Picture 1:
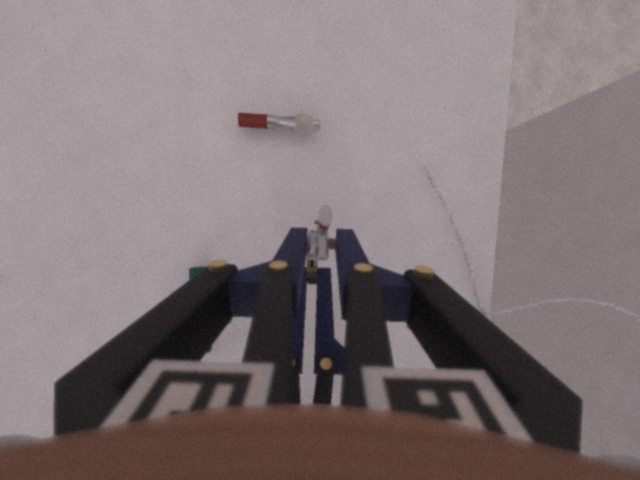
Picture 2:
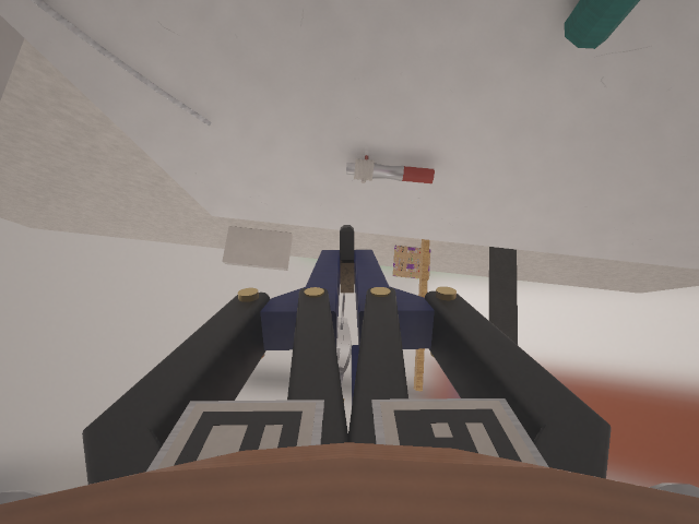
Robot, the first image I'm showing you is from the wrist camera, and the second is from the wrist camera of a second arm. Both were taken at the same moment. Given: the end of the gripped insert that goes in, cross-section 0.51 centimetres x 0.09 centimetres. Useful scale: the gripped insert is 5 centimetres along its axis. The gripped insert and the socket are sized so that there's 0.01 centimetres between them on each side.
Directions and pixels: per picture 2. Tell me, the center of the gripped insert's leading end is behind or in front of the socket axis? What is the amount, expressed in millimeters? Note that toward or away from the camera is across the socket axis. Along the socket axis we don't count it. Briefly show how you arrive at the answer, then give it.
Picture 2: tip at (344, 293), socket at (347, 289)
Picture 1: tip at (314, 261), socket at (312, 262)
Let g be the gap along the axis, d the offset away from picture 2's camera, and s the offset to the right in picture 2
s ≈ -1.2 mm
In picture 2 it looks 1.7 mm out along the axis: 0.95 g - 0.32 d = 1.7
In picture 1 it looks 0.4 mm out along the axis: 0.34 g + 0.94 d + 0.09 s = 0.4
Solving: g = 1.8 mm, d = -0.1 mm
So: in front, 0.1 mm
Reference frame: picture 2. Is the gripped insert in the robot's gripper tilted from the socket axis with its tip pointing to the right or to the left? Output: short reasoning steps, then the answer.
Tip at (344, 293)
20 mm back along its center line: (340, 343)
If it were straight, that would be at (344, 342)
The difference has a component of 4.1 px to the left
At about 2.55 px/mm, that's 4.1 / 2.55 = 1.6 mm
Its back end leans asin(1.6 / 20) = 5° that way, so its tip points to the right
So: right
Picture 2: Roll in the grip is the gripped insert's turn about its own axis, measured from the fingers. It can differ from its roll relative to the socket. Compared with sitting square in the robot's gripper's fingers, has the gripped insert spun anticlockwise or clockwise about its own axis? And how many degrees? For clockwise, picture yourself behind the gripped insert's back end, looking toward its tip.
0 degrees
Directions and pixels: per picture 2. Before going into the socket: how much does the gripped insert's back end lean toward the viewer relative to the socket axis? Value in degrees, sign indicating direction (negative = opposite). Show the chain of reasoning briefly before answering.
Tip at (344, 293)
20 mm back along its center line: (340, 343)
If it were straight, that would be at (344, 342)
The difference has a component of 1.3 px toward the viewer
At about 1.22 px/mm, that's 1.3 / 1.22 = 1.1 mm
Its back end leans asin(1.1 / 20) = 3° that way, so its tip points away from the viewer
So: 3
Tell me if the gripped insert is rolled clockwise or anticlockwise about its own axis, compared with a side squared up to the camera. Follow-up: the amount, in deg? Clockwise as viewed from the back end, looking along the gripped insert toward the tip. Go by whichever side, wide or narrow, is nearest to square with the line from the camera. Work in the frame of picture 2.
Can't tell exactly from this view: probably between 27 degrees clockwise and 11 degrees anticlockwise. A closer look or another angle would help.
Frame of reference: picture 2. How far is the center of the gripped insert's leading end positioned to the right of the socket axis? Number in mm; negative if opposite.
-1.2
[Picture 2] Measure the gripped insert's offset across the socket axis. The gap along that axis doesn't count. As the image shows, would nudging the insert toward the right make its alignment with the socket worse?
No
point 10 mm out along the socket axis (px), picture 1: (311, 254)
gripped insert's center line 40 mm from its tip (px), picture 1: (322, 227)
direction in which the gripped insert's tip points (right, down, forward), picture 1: [-0.09, 0.36, 0.93]
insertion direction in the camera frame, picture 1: [-0.01, 0.41, 0.91]
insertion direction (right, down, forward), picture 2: [0.00, -0.97, -0.23]
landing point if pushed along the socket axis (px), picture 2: (344, 289)
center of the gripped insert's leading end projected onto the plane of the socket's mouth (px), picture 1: (314, 262)
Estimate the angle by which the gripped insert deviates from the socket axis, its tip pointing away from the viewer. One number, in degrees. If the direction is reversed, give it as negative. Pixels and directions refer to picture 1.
3
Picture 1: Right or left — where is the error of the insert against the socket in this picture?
Right
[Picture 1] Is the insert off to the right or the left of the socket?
It's off to the right.
